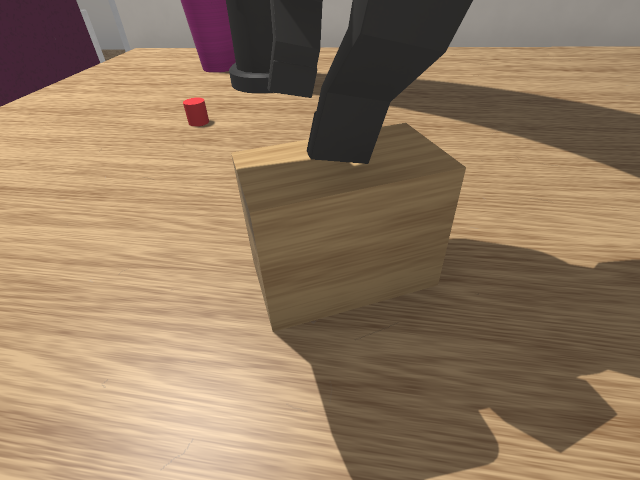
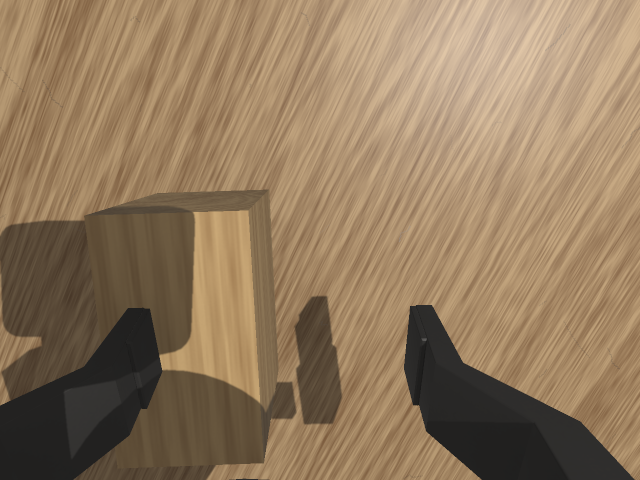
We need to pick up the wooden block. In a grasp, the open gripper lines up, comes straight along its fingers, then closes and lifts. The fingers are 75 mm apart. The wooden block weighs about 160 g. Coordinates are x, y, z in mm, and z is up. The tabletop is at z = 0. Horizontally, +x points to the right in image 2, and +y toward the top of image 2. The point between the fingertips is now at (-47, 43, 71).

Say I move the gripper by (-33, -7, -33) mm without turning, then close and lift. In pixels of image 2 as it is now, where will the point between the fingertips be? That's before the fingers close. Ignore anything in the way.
(199, 320)

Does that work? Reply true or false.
true
